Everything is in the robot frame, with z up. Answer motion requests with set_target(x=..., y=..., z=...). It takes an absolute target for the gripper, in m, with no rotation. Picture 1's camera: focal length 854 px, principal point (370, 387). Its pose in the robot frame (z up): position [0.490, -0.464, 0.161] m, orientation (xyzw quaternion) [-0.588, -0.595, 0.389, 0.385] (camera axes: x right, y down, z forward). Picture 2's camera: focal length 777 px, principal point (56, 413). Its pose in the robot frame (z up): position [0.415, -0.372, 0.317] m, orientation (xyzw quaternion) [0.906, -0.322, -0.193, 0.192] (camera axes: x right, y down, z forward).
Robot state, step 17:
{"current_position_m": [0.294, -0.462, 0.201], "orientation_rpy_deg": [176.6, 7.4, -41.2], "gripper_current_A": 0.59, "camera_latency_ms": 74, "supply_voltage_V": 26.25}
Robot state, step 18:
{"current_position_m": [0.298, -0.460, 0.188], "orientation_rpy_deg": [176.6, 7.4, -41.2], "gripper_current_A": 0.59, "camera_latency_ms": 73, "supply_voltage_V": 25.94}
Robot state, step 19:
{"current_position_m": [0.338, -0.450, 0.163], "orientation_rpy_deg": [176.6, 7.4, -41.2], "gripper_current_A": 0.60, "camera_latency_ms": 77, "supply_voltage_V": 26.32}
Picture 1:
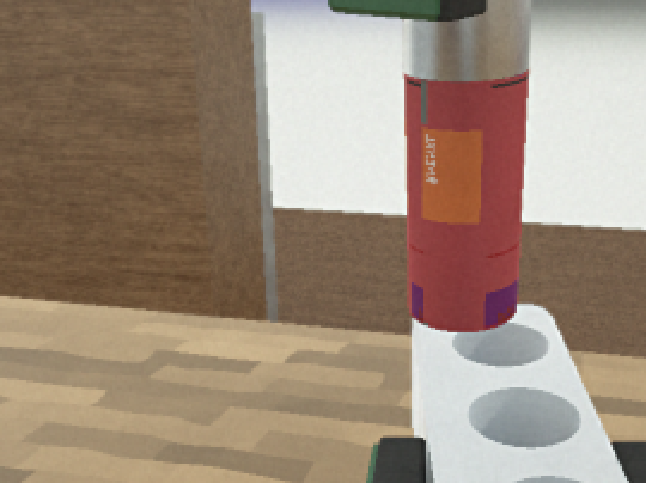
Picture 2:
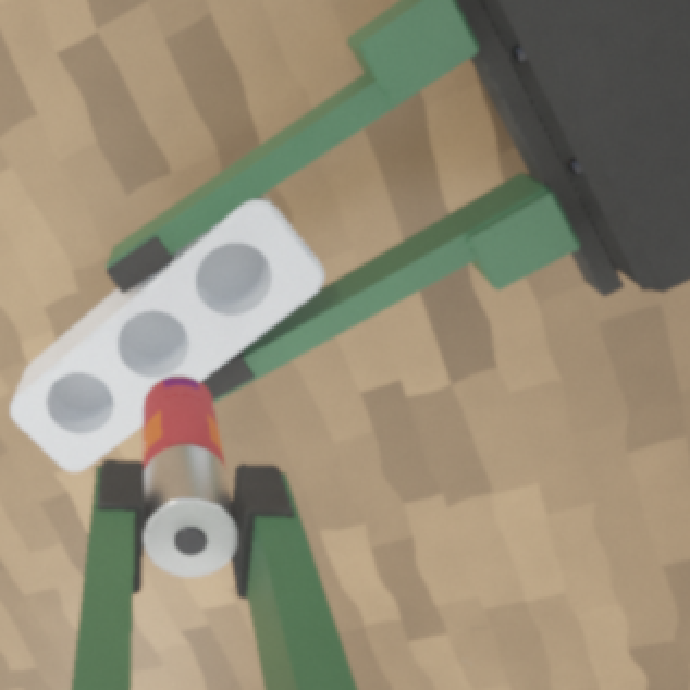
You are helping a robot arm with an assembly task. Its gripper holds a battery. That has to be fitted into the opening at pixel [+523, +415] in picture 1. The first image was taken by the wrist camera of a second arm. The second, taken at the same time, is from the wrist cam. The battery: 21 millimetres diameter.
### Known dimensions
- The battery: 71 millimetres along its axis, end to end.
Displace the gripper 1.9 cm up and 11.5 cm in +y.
set_target(x=0.338, y=-0.335, z=0.182)

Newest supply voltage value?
26.32 V

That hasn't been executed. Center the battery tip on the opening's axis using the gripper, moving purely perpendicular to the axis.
set_target(x=0.339, y=-0.437, z=0.163)
